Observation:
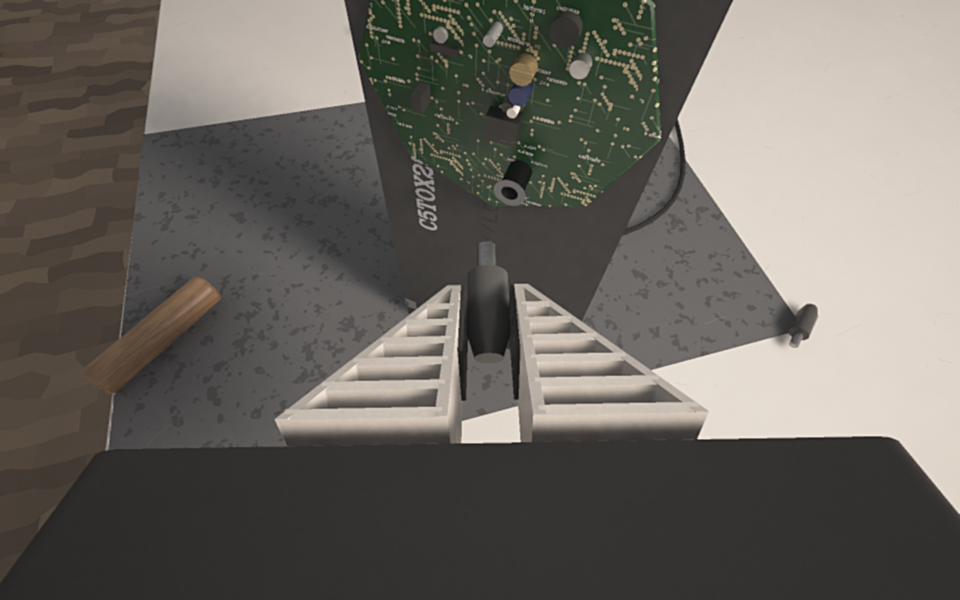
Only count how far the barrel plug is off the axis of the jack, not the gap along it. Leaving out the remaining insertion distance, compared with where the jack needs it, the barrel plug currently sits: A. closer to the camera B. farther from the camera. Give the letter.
A
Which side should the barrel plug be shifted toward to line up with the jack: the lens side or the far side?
the far side
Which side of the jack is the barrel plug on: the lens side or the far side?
the lens side
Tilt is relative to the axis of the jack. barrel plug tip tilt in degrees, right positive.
-22
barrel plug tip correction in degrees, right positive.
22
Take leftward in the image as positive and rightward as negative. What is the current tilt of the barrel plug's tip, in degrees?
22°
